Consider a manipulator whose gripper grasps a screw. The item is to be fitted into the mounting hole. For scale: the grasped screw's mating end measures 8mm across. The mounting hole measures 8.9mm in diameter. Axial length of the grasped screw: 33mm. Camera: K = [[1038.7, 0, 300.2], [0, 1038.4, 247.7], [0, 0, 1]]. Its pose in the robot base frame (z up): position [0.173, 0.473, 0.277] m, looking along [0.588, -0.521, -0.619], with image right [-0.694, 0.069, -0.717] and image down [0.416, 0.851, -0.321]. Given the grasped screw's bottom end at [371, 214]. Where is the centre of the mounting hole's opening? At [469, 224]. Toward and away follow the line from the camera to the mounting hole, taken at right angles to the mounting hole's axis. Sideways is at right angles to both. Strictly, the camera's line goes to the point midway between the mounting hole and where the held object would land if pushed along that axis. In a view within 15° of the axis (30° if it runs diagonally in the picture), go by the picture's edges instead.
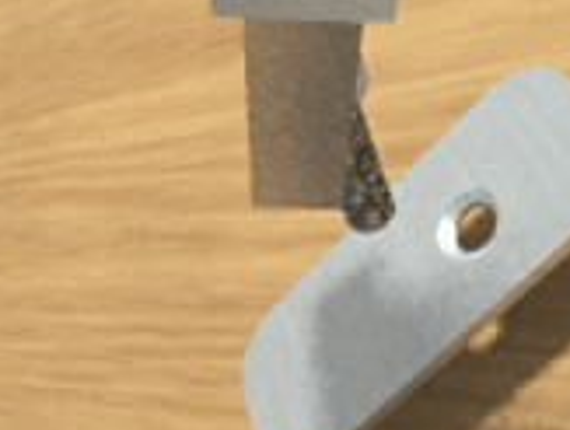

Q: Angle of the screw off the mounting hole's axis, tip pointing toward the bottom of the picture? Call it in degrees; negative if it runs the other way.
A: 28
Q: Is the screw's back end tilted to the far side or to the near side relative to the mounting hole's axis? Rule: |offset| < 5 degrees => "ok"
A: near side
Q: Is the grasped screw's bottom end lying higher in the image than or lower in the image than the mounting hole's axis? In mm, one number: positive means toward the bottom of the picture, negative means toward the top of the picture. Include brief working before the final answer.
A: Tip at [371, 214], mounting hole at [469, 224]
Gap along the axis ≈ 18.2 mm
Pushed straight in, it lands at [447, 253]
Its miss has a component of 35.5 px toward the bottom of the picture
Scale that way ≈ 6.23 px/mm
Offset = 35.5 / 6.23 = 5.7 mm
Answer: 5.7
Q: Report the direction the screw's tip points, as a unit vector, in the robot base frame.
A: [0.48, 0.18, -0.86]
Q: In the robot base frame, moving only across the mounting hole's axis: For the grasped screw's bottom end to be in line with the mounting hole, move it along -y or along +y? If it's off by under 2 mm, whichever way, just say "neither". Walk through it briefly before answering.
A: Move toward the bottom of the picture ≈ -5.7 mm, along [0.73, 0.68, 0.00]
Move to the far side ≈ -1.3 mm, along [0.68, -0.73, 0.00]
y: -5.7 × 0.68 + -1.3 × -0.73 = -2.9 mm
Answer: -y
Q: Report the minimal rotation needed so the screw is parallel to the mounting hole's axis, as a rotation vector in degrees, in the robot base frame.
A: [-11, 29, 0]
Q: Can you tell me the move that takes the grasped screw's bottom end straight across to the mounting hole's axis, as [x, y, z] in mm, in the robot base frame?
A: [-5.1, -2.9, 0.0]
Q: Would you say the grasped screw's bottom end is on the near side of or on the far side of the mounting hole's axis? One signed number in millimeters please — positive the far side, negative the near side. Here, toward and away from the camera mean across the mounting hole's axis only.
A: 1.3
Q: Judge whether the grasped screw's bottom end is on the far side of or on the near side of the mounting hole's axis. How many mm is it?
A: far side, 1.3 mm
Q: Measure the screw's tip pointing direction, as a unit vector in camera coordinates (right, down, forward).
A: [0.29, 0.63, 0.72]
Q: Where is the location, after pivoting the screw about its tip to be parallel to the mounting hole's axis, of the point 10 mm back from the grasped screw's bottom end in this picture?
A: [324, 191]
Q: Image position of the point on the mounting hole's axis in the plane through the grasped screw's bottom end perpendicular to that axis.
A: [394, 183]
